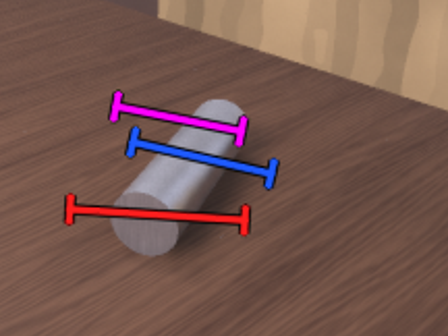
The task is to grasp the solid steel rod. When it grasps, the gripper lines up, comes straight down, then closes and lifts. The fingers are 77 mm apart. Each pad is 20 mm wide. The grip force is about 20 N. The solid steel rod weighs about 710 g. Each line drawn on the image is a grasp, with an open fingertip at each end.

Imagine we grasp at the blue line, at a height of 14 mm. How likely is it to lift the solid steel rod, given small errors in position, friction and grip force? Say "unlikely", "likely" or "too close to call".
likely
